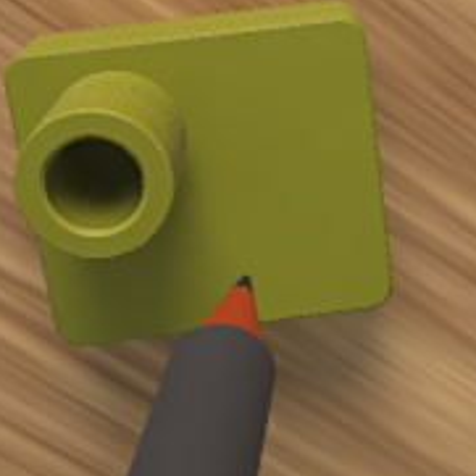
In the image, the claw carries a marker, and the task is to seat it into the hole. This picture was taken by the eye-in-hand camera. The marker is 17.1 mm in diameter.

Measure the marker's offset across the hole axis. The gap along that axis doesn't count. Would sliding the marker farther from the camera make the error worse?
Yes

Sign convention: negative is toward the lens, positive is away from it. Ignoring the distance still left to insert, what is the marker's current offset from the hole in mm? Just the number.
8

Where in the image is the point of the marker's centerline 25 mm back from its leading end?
(227, 348)

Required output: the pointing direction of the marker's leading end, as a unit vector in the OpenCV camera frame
[0.01, -0.36, 0.93]

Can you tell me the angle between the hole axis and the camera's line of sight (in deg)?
19.9

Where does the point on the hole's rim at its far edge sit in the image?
(83, 230)

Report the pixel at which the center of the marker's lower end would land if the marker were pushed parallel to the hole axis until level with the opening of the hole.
(247, 263)

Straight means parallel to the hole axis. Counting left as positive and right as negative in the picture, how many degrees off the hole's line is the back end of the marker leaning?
4.0°

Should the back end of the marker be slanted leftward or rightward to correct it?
It should be slanted rightward.

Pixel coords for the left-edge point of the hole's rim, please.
(44, 174)

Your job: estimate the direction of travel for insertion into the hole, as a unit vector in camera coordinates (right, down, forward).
[-0.09, -0.29, 0.95]

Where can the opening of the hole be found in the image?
(93, 186)

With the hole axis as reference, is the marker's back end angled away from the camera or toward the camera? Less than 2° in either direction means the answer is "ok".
away

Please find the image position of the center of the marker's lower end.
(246, 278)
